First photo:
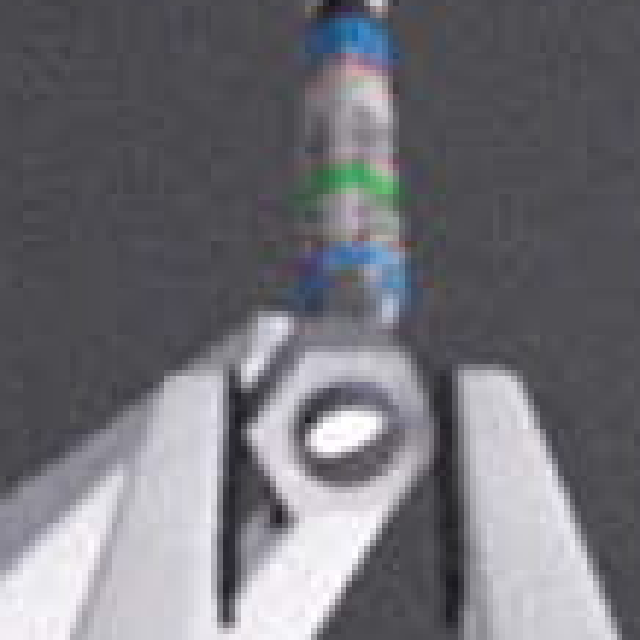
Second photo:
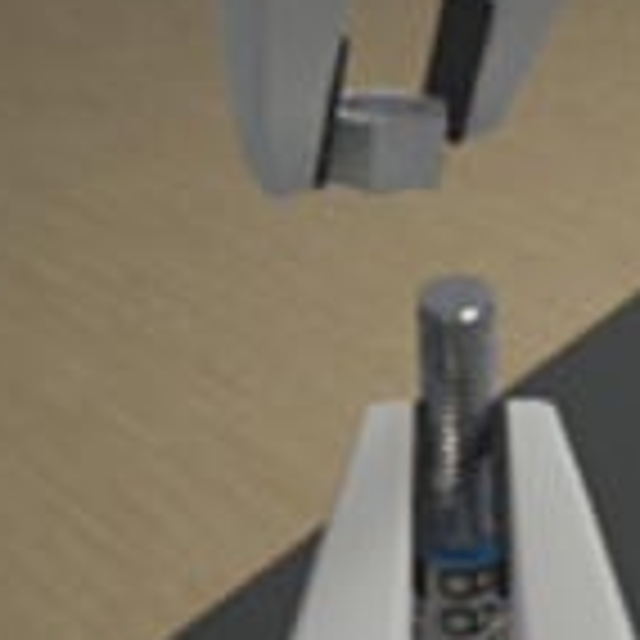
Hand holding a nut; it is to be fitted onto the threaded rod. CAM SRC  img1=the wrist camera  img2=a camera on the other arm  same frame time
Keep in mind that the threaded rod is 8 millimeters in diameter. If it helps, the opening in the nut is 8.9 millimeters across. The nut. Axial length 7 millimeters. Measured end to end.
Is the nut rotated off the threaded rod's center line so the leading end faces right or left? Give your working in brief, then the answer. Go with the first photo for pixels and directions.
Leading end at (332, 396)
10 mm back along its center line: (354, 453)
If it were straight, that would be at (332, 469)
The difference has a component of 23.0 px right
At about 13.74 px/mm, that's 23.0 / 13.74 = 1.7 mm
Its back end leans asin(1.7 / 10) = 10° that way, so its leading end points left
Final answer: Left

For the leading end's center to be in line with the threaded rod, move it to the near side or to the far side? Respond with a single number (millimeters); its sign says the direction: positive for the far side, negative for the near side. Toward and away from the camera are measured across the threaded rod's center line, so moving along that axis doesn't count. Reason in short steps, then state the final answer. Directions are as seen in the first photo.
The first photo: leading end at (332, 396), threaded rod at (353, 453)
The second photo: leading end at (377, 171), threaded rod at (456, 293)
Let g be the gap along the axis, d the offset away from the first photo's camera, and s the offset to the right in the first photo
s ≈ -1.7 mm
In the first photo it looks -4.4 mm out along the axis: 0.55 g + 0.84 d + 0.01 s = -4.4
In the second photo it looks 12.1 mm out along the axis: 0.84 g - 0.45 d + 0.31 s = 12.1
Solving: g = 9.1 mm, d = -11.1 mm
Final answer: 11.1

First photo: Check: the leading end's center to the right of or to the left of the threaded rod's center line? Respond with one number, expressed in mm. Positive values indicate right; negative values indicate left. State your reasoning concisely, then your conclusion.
Leading end at (332, 396), threaded rod at (353, 453)
Gap along the axis ≈ 9.1 mm
Pushed straight on, it lands at (332, 338)
Its miss has a component of 20.1 px left
Scale that way ≈ 11.83 px/mm
Offset = 20.1 / 11.83 = 1.7 mm
Final answer: -1.7

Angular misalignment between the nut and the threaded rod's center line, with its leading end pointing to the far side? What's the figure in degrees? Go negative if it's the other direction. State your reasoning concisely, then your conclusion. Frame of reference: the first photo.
Leading end at (332, 396)
10 mm back along its center line: (354, 453)
If it were straight, that would be at (332, 469)
The difference has a component of 14.1 px to the near side
At about 11.92 px/mm, that's 14.1 / 11.92 = 1.2 mm
Its back end leans asin(1.2 / 10) = 7° that way, so its leading end points to the far side
Final answer: 7

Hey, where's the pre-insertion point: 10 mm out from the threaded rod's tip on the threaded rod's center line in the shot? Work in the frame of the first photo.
(354, 524)

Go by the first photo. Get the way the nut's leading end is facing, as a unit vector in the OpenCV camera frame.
[-0.17, -0.19, 0.97]

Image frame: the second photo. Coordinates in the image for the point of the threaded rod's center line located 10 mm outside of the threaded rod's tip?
(455, 202)

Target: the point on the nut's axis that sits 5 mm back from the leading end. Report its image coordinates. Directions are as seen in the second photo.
(379, 122)

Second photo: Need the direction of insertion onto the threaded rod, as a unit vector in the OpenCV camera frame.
[0.01, 0.91, 0.42]

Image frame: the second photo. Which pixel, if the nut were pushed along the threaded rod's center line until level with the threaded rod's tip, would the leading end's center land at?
(380, 250)

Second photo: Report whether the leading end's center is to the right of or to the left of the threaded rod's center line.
Left

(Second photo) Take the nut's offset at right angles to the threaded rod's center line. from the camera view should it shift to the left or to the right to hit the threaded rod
to the right
